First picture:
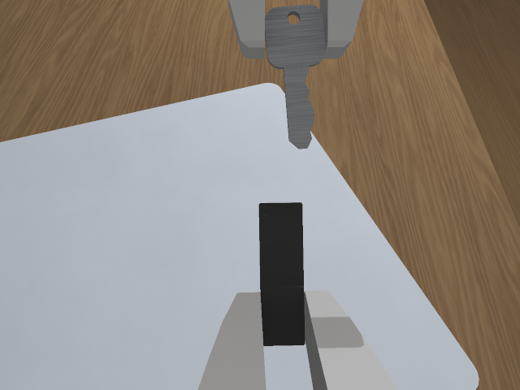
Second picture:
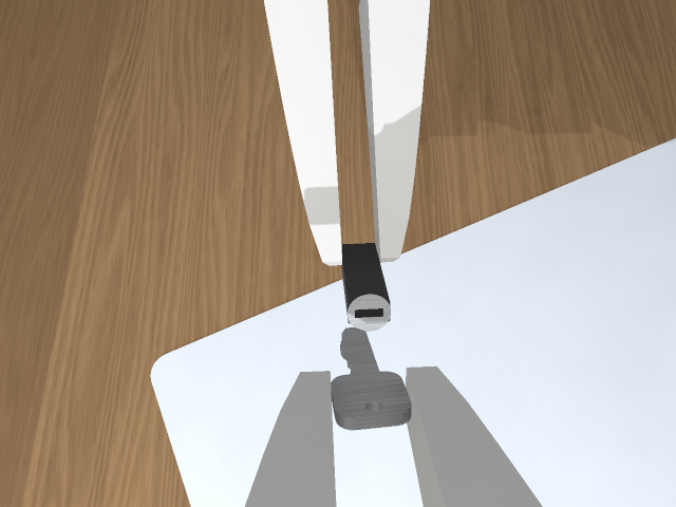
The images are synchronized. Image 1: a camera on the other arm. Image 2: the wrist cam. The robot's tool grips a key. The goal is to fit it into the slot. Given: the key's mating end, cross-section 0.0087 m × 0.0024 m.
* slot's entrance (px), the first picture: [280, 202]
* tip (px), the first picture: [303, 148]
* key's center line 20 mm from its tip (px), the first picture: [298, 86]
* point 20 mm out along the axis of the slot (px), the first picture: [279, 143]
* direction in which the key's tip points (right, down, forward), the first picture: [0.09, 0.99, 0.08]
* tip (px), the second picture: [350, 331]
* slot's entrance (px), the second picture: [369, 313]
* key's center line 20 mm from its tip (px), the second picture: [360, 365]
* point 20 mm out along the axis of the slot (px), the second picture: [375, 348]
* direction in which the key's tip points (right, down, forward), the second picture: [-0.12, -0.35, 0.93]
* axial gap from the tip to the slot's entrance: 17.5 mm
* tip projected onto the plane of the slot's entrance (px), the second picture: [346, 301]
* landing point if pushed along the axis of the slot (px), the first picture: [304, 202]
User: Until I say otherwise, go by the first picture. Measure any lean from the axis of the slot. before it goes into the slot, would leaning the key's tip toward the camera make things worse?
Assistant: no
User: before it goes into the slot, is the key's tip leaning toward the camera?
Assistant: no
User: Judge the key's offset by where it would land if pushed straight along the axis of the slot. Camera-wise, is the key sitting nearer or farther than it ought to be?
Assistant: nearer
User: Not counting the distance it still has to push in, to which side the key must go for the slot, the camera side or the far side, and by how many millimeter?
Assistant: To the far side, 4.3 mm.
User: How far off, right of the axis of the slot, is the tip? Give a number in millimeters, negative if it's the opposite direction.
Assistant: 7.9
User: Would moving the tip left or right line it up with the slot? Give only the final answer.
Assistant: left
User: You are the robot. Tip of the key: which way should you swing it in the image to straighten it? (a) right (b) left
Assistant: b
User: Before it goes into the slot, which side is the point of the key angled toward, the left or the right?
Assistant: It's angled toward the right.
